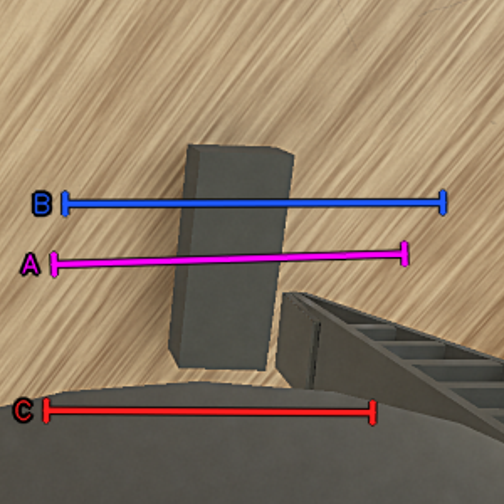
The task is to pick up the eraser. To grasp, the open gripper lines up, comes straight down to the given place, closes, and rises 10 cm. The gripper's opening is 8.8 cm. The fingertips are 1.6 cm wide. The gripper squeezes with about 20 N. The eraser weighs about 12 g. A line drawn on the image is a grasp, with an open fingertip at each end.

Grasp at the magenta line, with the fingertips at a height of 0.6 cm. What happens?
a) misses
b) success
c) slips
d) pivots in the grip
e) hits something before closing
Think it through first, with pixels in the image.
Open fingertips: [54, 264] and [404, 253]
Way in: clear.
The fingers overlap it by 0.6 cm from their tips.
Width at the pads: 2.2 cm
Once gripped, the pads press on it head-on.
Weight: about 12 g
Center of mass: [226, 258], 0.0 cm horizontally from the middle of where it's gripped
The pads can hold that.
Answer: b
